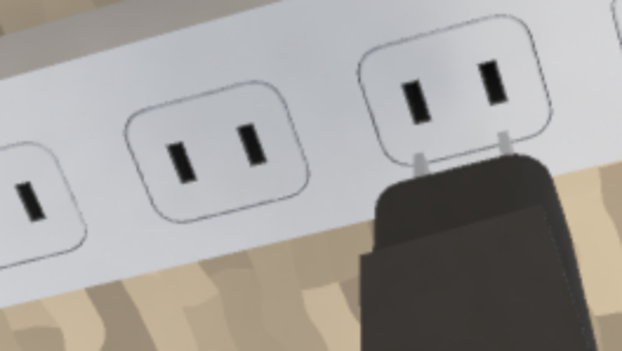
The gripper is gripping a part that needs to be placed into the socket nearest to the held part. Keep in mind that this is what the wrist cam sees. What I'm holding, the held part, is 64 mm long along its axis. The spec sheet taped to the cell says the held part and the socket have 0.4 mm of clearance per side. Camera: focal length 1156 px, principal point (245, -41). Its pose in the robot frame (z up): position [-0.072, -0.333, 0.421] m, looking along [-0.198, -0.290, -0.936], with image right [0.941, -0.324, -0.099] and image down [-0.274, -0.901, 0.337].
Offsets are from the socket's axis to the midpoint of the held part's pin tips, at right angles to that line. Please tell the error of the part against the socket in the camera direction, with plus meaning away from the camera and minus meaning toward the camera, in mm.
+1.8 mm
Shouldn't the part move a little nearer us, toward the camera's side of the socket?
Yes
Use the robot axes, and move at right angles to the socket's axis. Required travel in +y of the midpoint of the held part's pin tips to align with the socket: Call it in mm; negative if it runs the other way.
1.8
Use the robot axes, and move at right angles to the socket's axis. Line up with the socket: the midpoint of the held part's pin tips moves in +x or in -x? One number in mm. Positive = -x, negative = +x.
-0.1
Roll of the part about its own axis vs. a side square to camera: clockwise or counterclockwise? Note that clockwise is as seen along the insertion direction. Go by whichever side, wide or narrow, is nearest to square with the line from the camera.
counterclockwise
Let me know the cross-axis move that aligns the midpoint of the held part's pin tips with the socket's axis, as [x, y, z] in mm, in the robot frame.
[0.1, 1.8, 0.0]
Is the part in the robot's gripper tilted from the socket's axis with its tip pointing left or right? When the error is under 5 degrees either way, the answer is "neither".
neither
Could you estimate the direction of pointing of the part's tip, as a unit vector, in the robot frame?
[0.03, 0.01, -1.00]
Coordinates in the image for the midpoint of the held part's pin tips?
(466, 159)
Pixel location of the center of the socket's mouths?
(454, 92)
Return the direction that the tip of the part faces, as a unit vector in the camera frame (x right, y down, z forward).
[0.13, -0.35, 0.93]
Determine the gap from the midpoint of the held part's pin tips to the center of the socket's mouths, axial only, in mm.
18.5 mm
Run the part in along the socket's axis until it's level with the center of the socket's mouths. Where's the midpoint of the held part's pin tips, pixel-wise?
(456, 102)
